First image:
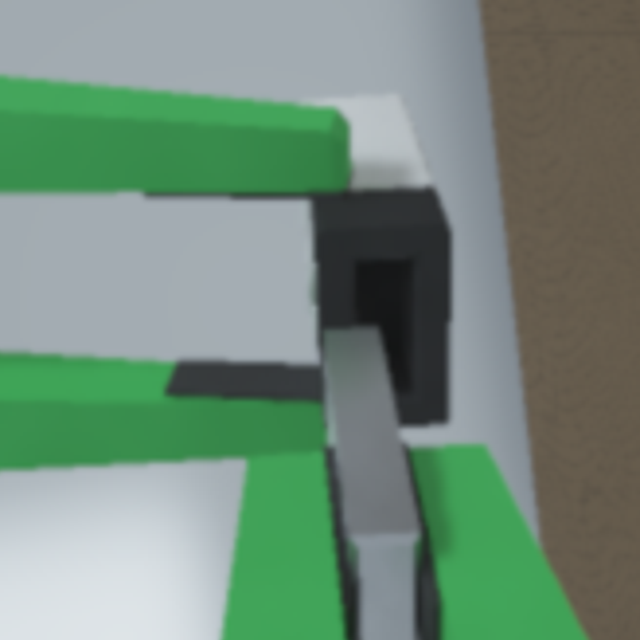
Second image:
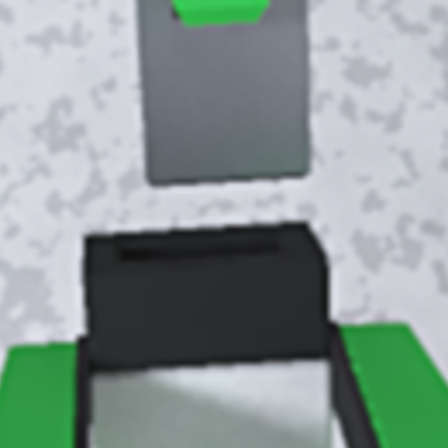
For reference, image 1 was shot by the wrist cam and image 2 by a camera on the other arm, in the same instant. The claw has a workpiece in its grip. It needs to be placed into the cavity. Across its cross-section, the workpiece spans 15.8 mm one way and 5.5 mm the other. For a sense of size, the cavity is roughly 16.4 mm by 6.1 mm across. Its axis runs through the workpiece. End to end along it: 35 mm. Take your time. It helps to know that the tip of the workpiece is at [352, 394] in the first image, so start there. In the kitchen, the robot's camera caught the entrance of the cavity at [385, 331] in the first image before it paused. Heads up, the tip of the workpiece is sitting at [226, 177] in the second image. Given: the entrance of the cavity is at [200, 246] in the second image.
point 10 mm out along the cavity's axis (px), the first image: [395, 378]
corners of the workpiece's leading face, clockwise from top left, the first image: [329, 333], [370, 330], [373, 452], [334, 455]
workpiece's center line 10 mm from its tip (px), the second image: [222, 76]
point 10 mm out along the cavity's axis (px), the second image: [196, 151]
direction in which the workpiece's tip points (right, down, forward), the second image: [0.07, 0.96, 0.27]
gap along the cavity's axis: 8 mm
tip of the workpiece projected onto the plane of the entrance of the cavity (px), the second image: [229, 258]
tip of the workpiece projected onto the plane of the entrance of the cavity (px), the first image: [345, 355]
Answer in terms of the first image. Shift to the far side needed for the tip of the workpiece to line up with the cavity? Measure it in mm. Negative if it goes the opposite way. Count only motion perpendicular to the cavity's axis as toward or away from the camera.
-2
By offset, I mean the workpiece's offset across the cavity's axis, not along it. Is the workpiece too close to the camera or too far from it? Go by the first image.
Too far
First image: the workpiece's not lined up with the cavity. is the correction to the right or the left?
to the right
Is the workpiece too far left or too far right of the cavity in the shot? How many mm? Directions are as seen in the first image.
Left, 5 mm
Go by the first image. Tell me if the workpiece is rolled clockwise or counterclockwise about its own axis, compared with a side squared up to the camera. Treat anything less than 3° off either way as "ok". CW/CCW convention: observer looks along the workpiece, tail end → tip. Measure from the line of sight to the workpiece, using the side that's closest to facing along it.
clockwise
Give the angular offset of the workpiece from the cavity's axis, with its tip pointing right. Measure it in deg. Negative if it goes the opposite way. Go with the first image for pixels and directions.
0
